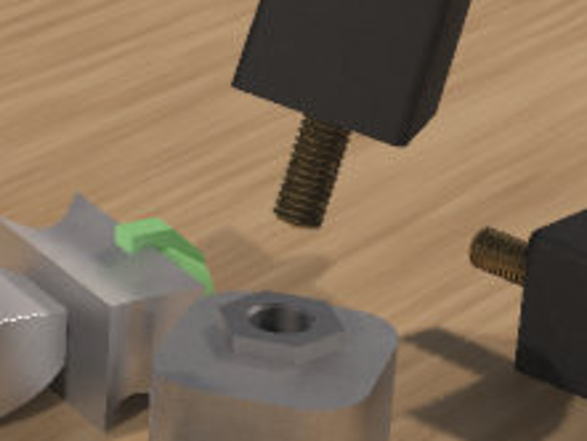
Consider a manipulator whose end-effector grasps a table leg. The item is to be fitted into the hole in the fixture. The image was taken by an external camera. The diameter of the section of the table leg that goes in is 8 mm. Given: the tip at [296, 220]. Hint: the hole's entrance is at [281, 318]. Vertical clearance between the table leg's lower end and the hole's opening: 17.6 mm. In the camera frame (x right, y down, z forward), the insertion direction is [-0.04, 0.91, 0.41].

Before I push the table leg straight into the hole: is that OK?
No. Swing the table leg's upper end 13° left and 6° to the near side, pivoting on its tip. Shift the table leg 1.2 mm left and 2.6 mm to the far side. Then slide it straight in.
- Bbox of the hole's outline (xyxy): [250, 304, 312, 331]
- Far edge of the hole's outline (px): [282, 304]
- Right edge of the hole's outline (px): [312, 320]
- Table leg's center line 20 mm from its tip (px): [336, 97]
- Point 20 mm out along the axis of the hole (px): [290, 198]
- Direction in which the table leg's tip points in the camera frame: [-0.27, 0.91, 0.32]
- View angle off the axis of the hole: 64°
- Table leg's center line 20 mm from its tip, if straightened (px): [305, 95]
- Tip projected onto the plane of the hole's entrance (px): [288, 326]
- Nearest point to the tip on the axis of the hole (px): [289, 212]
